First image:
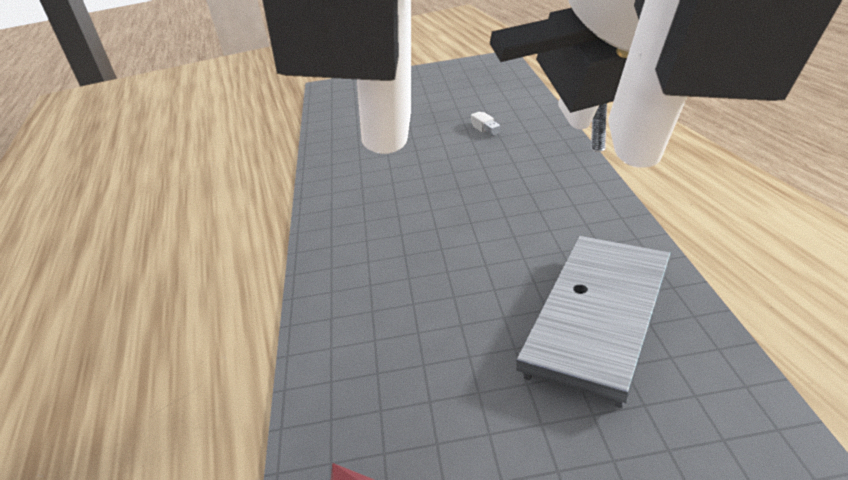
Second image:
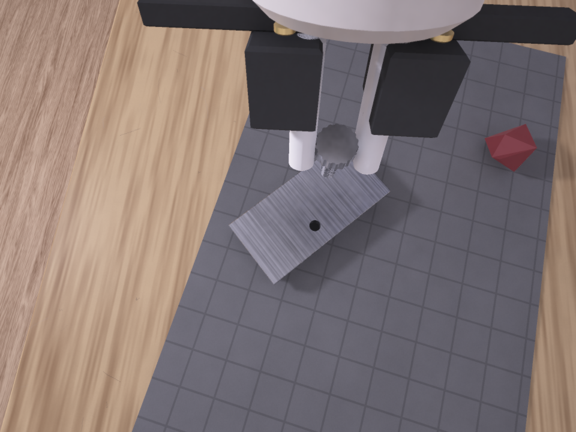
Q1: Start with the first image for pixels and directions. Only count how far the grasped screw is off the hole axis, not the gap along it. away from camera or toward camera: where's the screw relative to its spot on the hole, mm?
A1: toward camera, 3 mm
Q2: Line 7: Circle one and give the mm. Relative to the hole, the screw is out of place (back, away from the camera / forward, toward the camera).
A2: Forward, toward the camera, 3 mm
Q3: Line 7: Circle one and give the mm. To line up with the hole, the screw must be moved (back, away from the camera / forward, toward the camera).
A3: Back, away from the camera, 3 mm
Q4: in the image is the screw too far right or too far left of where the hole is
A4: too far right
